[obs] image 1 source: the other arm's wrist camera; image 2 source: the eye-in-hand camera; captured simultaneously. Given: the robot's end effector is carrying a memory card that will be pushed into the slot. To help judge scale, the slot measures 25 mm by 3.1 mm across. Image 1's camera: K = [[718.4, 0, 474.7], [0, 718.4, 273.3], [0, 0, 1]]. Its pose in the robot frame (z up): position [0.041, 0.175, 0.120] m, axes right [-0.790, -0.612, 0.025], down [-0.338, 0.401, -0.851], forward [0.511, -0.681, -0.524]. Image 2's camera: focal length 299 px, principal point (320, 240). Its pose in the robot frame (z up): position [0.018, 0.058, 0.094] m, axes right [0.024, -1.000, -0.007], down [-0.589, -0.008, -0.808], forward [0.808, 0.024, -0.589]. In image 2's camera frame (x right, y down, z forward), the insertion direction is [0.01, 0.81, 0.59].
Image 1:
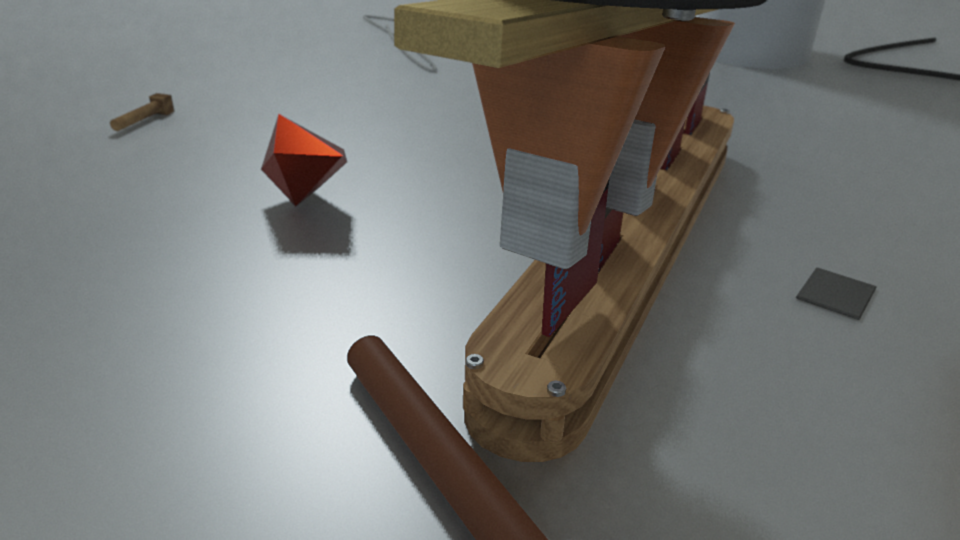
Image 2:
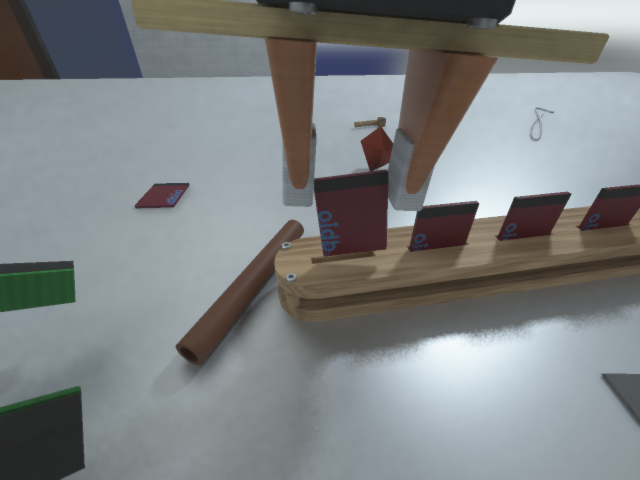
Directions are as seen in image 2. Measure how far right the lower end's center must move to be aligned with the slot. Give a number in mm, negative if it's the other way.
-4.3
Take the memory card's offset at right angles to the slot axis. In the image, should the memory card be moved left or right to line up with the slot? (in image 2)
Left
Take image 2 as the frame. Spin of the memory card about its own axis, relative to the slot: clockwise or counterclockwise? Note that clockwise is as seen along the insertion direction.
clockwise
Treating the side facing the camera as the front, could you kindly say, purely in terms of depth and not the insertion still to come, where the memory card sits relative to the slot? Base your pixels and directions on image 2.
In front of it
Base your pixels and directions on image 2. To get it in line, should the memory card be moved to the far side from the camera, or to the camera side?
To the far side from the camera, 1.3 mm.
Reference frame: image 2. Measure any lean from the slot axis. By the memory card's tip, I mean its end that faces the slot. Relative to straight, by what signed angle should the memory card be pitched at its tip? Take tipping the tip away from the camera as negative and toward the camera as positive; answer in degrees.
+3°
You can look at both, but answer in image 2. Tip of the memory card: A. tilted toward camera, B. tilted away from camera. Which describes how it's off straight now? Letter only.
B
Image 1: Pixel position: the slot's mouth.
(553, 326)
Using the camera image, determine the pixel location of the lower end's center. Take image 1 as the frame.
(570, 308)
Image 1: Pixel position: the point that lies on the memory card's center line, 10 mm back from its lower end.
(573, 275)
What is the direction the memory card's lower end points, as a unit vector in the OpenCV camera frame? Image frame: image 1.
[0.01, 0.79, 0.61]
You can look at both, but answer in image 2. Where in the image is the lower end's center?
(354, 251)
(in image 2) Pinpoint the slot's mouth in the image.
(343, 256)
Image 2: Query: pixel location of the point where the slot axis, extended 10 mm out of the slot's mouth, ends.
(344, 236)
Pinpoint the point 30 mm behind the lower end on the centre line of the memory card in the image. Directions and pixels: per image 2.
(350, 180)
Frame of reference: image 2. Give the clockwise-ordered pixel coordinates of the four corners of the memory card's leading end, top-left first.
(323, 253), (385, 246), (386, 249), (323, 257)
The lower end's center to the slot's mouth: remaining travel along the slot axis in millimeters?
4.0 mm
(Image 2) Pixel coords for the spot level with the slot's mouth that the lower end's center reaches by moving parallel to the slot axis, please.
(354, 259)
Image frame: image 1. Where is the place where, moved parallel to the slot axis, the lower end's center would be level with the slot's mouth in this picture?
(568, 321)
